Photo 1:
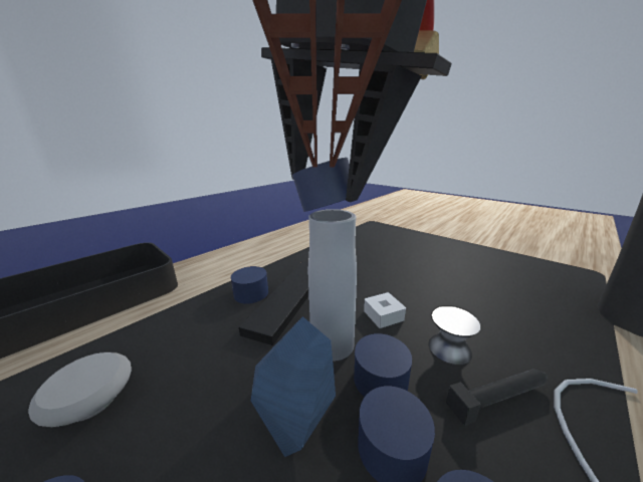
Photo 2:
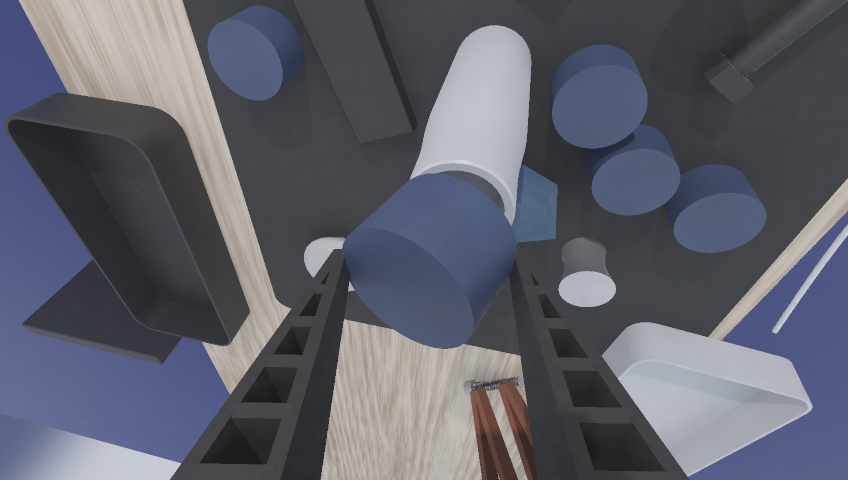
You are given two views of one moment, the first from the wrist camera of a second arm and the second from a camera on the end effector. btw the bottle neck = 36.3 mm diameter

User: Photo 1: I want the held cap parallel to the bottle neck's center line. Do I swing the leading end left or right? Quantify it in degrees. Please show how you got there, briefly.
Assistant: Leading end at (330,203)
20 mm back along its center line: (322,177)
If it were straight, that would be at (330,176)
The difference has a component of 7.7 px left
At about 1.37 px/mm, that's 7.7 / 1.37 = 5.6 mm
Its rear end leans asin(5.6 / 20) = 16° that way, so its leading end points right
So: 16° left

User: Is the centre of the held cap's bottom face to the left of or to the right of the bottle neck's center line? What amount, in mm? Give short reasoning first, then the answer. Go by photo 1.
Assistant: Leading end at (330,203), bottle neck at (332,215)
Gap along the axis ≈ 9.6 mm
Pushed straight on, it lands at (330,215)
Its miss has a component of 1.5 px left
Scale that way ≈ 1.31 px/mm
Offset = 1.5 / 1.31 = 1.1 mm
So: 1.1 mm left

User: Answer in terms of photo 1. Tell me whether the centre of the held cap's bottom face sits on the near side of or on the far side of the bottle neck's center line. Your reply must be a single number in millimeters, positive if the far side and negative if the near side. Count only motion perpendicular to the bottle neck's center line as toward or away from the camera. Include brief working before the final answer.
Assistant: Photo 1: leading end at (330,203), bottle neck at (332,215)
Photo 2: leading end at (453,233), bottle neck at (457,209)
Let g be the gap along the axis, d the offset away from photo 1's camera, and s the offset to the right in photo 1
s ≈ -1.2 mm
In photo 1 it looks 8.8 mm out along the axis: 0.96 g + 0.29 d = 8.8
In photo 2 it looks 7.5 mm out along the axis: 0.63 g - 0.55 d - 0.55 s = 7.5
Solving: g = 9.6 mm, d = -1.4 mm
So: -1.4

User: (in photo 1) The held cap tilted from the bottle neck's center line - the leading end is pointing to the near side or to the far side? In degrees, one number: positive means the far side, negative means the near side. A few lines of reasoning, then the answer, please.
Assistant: If it were straight, the held cap would be seen about 76° from end-on
It's seen about 88° from end-on
Its rear end leans 88 - 76 = 12° to the far side, so its leading end points to the near side
So: -12

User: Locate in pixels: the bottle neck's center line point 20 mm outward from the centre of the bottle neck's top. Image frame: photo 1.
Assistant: (332,189)

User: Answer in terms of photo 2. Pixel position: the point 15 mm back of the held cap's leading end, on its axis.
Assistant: (427,263)

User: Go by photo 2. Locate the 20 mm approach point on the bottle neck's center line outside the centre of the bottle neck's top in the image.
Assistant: (447,251)

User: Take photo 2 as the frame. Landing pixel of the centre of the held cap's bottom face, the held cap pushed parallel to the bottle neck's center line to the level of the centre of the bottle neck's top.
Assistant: (457,214)
